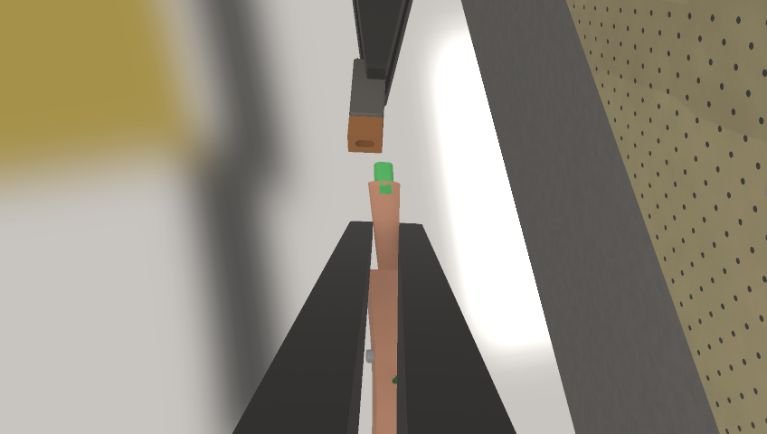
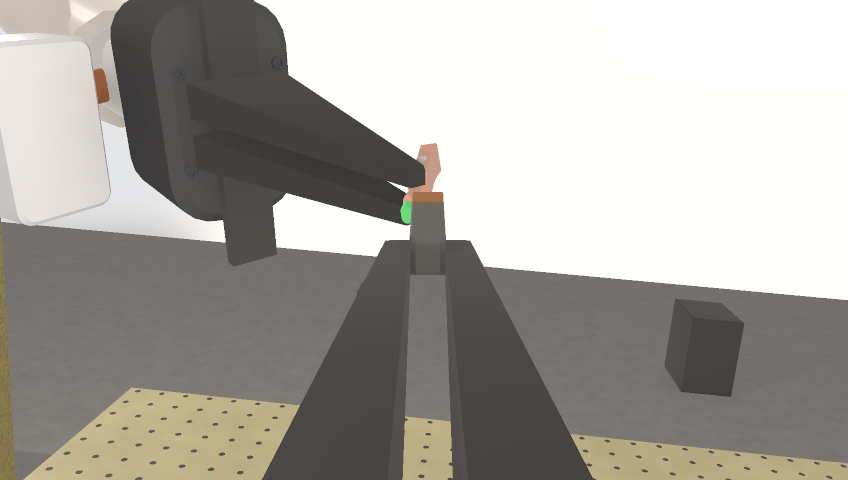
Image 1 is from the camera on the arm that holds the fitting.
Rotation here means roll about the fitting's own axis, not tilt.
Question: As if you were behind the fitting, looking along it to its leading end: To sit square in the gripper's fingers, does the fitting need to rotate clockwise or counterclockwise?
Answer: counterclockwise
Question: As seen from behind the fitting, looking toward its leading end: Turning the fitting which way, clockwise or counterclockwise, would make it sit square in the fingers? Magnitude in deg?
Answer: counterclockwise, 10°
